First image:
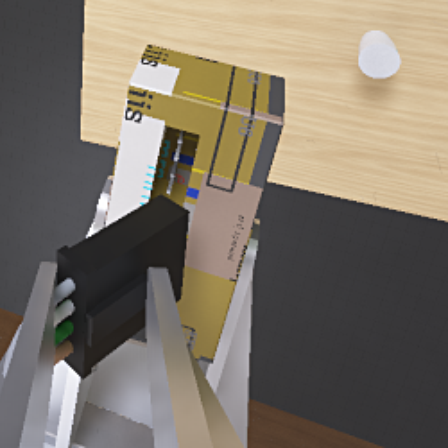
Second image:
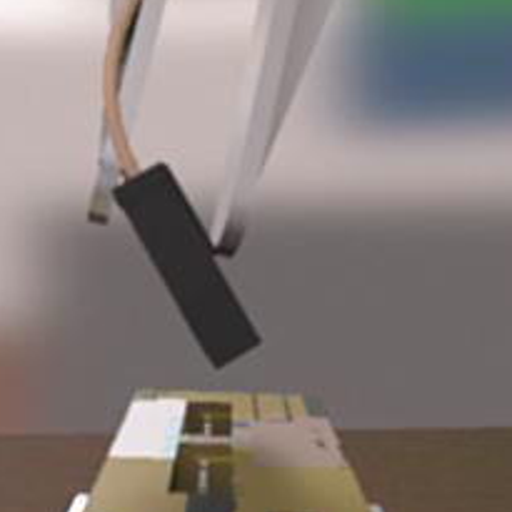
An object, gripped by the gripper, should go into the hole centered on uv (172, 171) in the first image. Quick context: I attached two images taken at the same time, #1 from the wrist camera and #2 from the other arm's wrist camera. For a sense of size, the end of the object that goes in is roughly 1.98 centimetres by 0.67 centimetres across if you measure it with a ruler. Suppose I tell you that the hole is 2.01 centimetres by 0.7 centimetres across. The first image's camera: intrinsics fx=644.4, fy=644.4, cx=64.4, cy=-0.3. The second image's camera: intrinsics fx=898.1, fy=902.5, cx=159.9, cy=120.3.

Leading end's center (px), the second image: (230, 347)
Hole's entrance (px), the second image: (207, 417)
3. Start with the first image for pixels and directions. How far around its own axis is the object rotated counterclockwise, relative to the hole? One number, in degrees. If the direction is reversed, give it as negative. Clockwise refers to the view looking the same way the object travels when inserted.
+7.4
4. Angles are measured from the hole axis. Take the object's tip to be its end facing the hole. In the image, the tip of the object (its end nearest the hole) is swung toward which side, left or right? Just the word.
right
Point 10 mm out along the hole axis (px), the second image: (208, 346)
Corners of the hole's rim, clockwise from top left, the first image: (164, 125), (200, 135), (180, 216), (147, 206)
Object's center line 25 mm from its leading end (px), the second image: (138, 186)
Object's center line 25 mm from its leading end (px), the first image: (73, 313)
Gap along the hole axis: 11 mm
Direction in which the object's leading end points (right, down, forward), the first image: [0.75, -0.20, 0.63]
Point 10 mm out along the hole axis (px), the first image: (164, 203)
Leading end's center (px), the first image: (172, 246)
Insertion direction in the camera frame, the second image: [-0.01, 1.00, -0.09]
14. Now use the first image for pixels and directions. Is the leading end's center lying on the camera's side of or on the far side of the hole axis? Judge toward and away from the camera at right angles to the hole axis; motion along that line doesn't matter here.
Far side
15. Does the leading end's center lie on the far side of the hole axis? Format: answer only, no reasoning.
Yes
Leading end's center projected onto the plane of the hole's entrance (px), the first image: (181, 208)
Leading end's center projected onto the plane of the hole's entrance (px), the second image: (229, 433)
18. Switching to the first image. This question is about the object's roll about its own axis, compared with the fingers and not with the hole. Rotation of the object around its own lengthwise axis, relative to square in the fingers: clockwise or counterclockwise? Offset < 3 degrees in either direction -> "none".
none
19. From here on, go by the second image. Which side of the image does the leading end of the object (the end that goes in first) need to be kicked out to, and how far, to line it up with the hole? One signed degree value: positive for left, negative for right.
30.8°
